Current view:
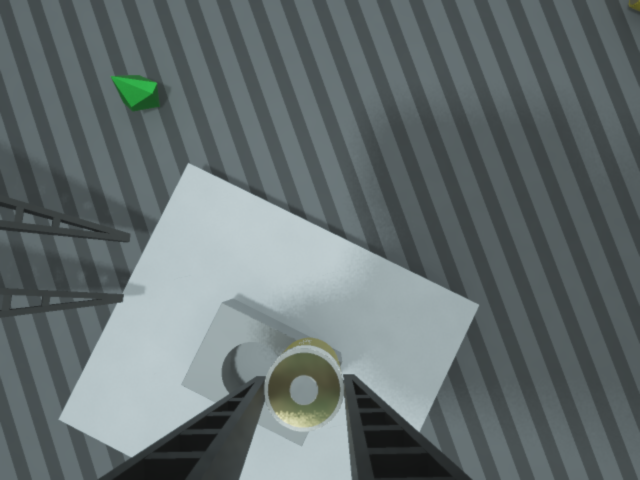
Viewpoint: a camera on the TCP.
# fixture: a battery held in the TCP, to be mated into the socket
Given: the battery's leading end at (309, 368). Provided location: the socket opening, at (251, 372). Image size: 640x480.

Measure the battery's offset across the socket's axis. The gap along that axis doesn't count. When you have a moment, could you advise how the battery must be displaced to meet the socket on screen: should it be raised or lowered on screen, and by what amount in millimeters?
Lowered, 2.6 mm
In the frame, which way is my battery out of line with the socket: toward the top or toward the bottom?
top
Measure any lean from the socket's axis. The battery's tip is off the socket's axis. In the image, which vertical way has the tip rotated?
Down
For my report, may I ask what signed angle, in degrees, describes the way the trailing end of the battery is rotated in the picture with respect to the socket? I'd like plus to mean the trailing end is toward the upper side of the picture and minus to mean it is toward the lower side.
+5°
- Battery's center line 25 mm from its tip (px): (307, 377)
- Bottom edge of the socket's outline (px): (251, 403)
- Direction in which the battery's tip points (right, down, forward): [0.01, 0.14, 0.99]
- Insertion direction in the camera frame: [0.02, 0.05, 1.00]
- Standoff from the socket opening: 3.0 mm
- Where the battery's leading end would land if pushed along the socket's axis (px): (309, 366)
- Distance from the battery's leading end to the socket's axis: 25.5 mm
